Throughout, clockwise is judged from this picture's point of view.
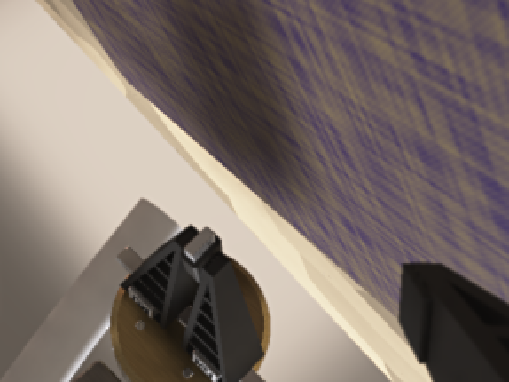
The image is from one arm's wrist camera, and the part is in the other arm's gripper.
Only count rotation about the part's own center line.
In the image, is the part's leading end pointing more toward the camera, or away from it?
Toward
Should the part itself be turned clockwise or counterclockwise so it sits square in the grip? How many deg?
0.0 degrees
